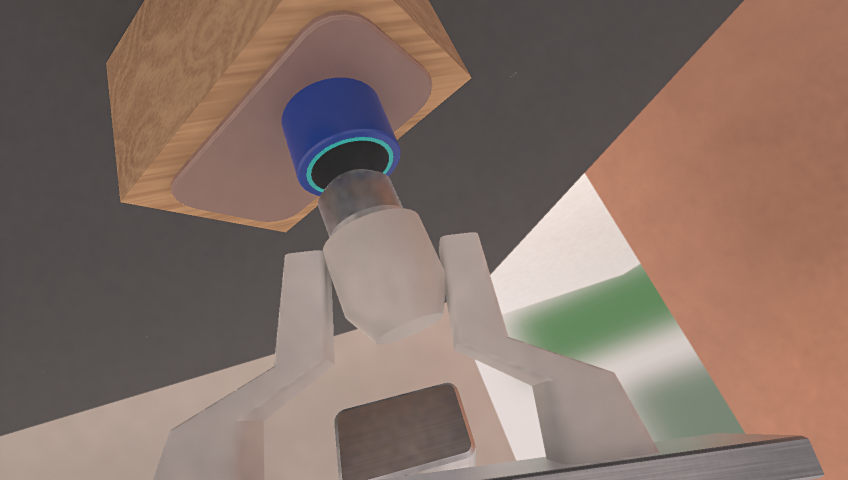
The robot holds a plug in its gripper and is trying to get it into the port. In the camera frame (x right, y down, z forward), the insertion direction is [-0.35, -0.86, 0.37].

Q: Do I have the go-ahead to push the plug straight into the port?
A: No. Swing the plug's rear end 2° left, pivoting on its tip. Shift the plug 1.3 mm right and 2.6 mm to the near side. Then guide it straight in.
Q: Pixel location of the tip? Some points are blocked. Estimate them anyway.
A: (351, 185)
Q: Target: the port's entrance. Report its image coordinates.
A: (351, 167)
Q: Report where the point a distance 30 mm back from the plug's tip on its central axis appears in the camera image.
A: (399, 304)
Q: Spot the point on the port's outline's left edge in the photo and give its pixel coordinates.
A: (312, 180)
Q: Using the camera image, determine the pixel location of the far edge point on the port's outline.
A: (358, 188)
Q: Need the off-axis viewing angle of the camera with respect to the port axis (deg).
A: 55°
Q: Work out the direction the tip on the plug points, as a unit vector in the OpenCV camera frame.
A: [-0.38, -0.86, 0.35]
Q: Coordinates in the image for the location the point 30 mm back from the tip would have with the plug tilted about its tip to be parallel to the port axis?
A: (394, 305)
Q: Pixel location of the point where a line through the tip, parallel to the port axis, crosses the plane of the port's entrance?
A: (348, 175)
